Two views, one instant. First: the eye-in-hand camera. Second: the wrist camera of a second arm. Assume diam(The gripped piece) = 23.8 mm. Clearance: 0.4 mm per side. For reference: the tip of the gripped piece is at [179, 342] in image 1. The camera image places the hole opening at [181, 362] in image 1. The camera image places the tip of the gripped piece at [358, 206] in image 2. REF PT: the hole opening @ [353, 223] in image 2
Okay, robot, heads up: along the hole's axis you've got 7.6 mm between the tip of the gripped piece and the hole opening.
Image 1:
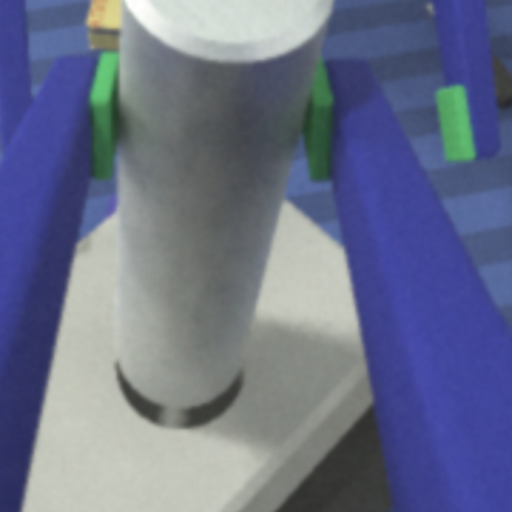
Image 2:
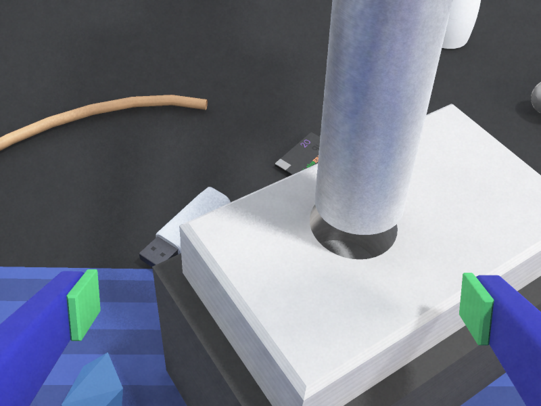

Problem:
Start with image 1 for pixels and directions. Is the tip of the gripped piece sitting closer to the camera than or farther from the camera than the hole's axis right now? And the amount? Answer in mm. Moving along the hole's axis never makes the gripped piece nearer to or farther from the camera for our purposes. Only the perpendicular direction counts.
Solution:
0 mm
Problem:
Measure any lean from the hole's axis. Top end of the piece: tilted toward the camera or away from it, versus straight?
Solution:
Toward
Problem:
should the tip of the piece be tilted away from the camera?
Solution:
no
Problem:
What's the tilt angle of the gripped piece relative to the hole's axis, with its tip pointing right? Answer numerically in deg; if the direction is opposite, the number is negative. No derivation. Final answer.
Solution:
-4
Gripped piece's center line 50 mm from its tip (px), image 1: [197, 213]
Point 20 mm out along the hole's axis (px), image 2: [366, 173]
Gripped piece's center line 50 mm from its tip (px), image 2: [385, 37]
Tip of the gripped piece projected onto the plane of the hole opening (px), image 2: [353, 223]
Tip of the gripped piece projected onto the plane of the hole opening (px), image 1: [180, 361]
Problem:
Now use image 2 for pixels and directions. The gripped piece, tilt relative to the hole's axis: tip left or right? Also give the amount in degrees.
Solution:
Right, 4 degrees
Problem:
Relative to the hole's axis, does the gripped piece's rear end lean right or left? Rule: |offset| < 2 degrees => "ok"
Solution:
Left
